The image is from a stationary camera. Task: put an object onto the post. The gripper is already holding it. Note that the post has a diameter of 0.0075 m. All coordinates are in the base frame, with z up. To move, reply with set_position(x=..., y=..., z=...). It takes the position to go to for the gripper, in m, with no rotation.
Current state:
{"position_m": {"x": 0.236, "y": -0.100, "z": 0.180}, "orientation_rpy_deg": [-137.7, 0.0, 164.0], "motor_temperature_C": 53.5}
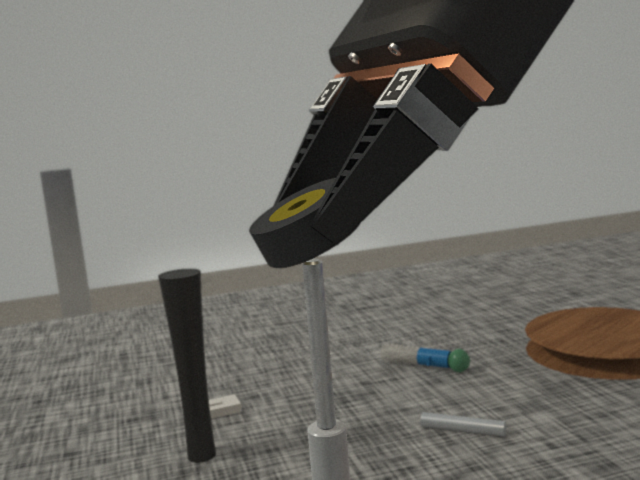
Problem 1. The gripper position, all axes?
{"x": 0.236, "y": -0.100, "z": 0.180}
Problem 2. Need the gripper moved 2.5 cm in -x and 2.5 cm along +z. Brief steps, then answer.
Now at {"x": 0.236, "y": -0.100, "z": 0.180}
Move by {"x": -0.025, "y": 0.000, "z": 0.025}
x: 0.236 - 0.025 = 0.211
y: -0.100 + 0.000 = -0.100
z: 0.180 + 0.025 = 0.205
=> set_position(x=0.211, y=-0.100, z=0.205)
